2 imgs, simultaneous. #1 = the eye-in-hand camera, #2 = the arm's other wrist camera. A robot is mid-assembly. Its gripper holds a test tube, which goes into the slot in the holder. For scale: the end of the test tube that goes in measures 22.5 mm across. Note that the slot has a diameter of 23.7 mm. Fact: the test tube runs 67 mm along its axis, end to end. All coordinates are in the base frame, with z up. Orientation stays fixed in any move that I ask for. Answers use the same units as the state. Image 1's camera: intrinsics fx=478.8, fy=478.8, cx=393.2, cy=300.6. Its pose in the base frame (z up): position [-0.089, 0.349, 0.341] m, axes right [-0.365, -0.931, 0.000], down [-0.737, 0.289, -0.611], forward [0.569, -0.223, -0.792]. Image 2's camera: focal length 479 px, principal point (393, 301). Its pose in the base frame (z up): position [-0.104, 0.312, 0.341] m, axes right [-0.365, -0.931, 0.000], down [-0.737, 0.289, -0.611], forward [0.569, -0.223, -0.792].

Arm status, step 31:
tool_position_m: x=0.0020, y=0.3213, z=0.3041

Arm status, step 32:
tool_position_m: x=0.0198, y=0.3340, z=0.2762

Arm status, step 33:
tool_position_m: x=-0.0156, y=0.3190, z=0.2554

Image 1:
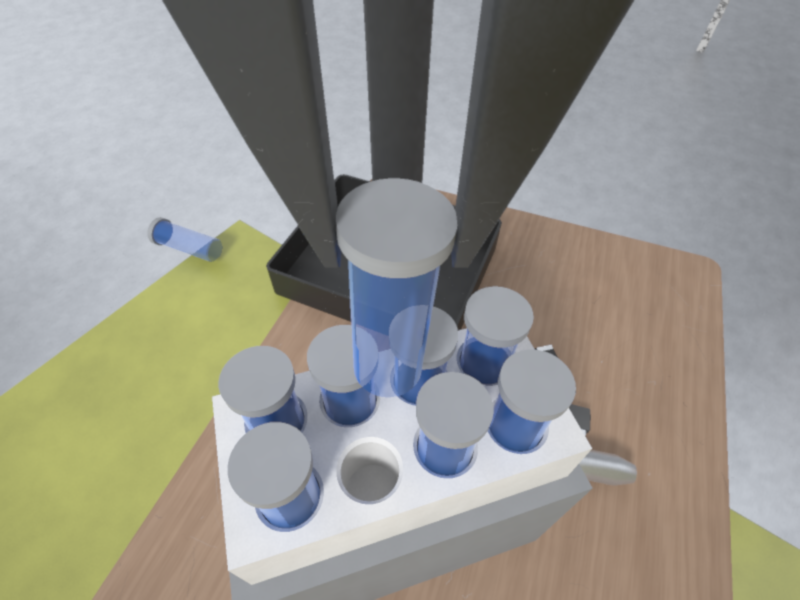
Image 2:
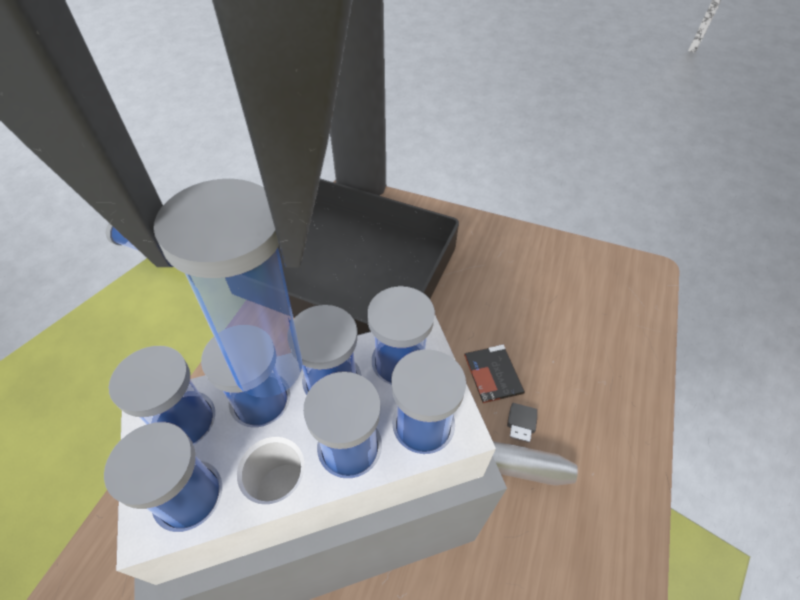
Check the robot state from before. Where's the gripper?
x=-0.0156, y=0.3190, z=0.2554
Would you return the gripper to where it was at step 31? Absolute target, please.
x=0.0020, y=0.3213, z=0.3041
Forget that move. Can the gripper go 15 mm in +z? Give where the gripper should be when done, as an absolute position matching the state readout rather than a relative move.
x=-0.0156, y=0.3190, z=0.2704
